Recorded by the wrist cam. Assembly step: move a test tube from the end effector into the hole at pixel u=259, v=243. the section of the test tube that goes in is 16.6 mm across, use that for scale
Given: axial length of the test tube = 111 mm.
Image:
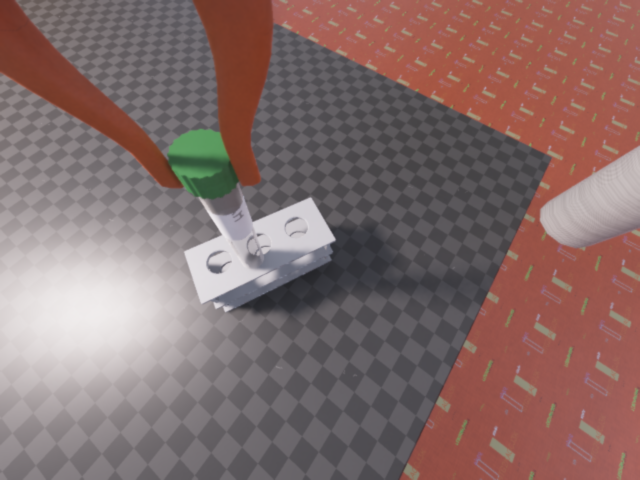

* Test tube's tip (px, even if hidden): (252, 258)
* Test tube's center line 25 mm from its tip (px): (246, 246)
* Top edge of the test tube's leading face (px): (253, 249)
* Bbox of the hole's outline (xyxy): [247, 232, 271, 255]
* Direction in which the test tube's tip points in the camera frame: [-0.10, 0.39, 0.92]
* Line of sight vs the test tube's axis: 21°
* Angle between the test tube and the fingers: 5°
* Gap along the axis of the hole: 0.7 mm
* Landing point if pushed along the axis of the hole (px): (253, 259)
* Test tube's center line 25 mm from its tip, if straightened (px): (243, 246)

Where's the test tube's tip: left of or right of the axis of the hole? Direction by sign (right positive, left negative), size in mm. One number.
-3.4

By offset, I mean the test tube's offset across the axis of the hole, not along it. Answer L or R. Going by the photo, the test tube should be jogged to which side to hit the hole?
R

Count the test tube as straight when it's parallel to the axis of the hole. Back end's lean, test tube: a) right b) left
a

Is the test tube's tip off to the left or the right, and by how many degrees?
The left, 4°

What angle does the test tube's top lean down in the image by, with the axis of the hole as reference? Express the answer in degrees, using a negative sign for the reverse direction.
0

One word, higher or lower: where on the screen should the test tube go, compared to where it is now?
higher
